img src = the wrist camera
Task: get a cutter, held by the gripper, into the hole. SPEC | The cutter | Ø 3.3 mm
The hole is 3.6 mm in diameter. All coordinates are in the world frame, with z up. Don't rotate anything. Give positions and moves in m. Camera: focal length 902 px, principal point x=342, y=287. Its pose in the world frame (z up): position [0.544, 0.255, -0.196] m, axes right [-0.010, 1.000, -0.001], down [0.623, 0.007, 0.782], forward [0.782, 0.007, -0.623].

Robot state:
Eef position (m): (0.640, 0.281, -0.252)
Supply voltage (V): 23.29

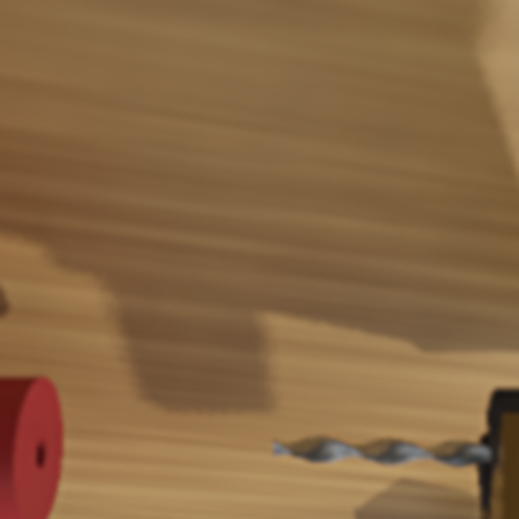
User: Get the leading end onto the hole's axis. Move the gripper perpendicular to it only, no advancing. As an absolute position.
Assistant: (0.637, 0.281, -0.250)
